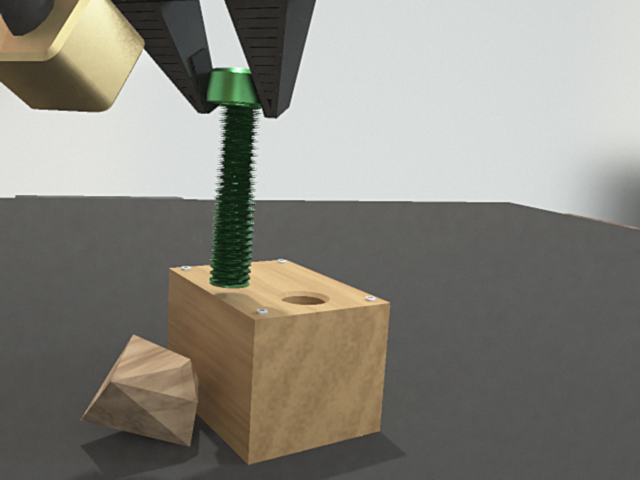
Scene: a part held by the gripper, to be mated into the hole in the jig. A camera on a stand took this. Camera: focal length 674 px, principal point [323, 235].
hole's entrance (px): [303, 297]
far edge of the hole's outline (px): [302, 292]

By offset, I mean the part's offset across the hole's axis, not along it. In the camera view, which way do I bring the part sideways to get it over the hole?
To the right

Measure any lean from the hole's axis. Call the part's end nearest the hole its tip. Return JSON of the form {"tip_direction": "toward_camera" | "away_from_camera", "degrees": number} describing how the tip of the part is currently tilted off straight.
{"tip_direction": "toward_camera", "degrees": 3}

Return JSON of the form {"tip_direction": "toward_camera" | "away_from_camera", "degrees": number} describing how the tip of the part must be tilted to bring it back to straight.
{"tip_direction": "away_from_camera", "degrees": 3}

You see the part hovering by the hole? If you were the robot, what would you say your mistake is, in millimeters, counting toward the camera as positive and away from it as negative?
+3 mm

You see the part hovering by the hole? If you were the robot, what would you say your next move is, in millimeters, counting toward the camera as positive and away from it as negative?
-3 mm
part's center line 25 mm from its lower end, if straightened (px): [232, 218]
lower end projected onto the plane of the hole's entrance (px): [229, 296]
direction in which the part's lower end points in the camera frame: [-0.08, 0.99, 0.12]
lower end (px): [229, 284]

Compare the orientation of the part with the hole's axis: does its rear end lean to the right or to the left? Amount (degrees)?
right, 1°
